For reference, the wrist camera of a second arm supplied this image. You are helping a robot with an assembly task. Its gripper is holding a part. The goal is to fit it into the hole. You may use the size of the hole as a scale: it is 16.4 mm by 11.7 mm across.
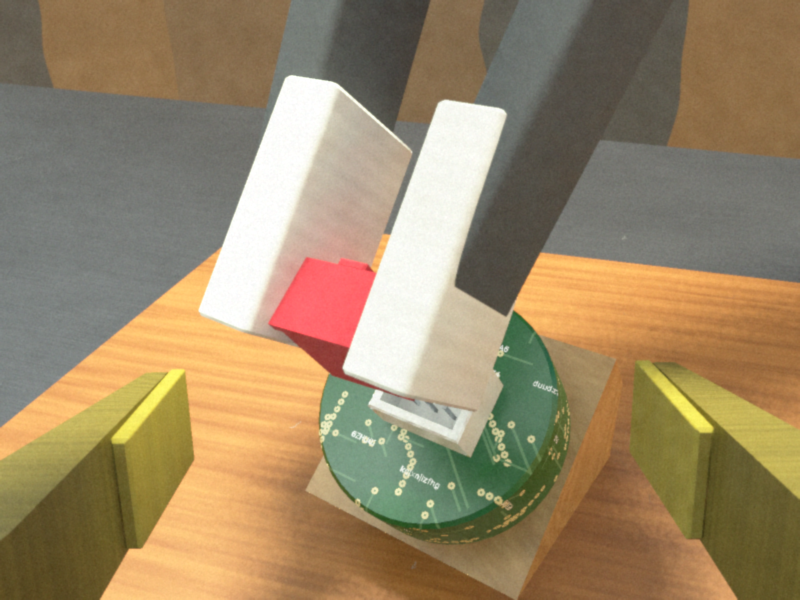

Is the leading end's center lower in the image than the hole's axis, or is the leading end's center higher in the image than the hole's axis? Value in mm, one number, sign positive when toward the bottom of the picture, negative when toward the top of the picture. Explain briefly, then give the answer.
Leading end at [385, 358], hole at [428, 387]
Gap along the axis ≈ 22.6 mm
Pushed straight in, it lands at [429, 405]
Its miss has a component of 18.3 px toward the bottom of the picture
Scale that way ≈ 4.97 px/mm
Offset = 18.3 / 4.97 = 3.7 mm
Answer: 3.7

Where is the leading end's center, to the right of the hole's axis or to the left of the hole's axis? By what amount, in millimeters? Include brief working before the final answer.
Leading end at [385, 358], hole at [428, 387]
Gap along the axis ≈ 22.6 mm
Pushed straight in, it lands at [429, 405]
Its miss has a component of 0.4 px to the right
Scale that way ≈ 5.07 px/mm
Offset = 0.4 / 5.07 = 0.1 mm
Answer: right, 0.1 mm

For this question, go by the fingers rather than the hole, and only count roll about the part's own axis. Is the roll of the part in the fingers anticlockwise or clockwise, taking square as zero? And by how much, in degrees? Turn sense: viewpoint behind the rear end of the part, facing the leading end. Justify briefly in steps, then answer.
Across its leading end, its midline runs from [372, 389] to [398, 329]
Square in the fingers, that would run from [370, 388] to [400, 329]
So it's rolled about 4° anticlockwise
Answer: anticlockwise, 4 degrees

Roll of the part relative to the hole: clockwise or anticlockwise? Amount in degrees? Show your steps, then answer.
Across its leading end, its midline runs from [372, 389] to [398, 329]
Matched to the hole, that would run from [370, 388] to [400, 329]
So it's rolled about 4° anticlockwise
Answer: anticlockwise, 4 degrees
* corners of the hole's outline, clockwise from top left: [406, 347], [478, 373], [452, 430], [379, 399]
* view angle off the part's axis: 32 degrees
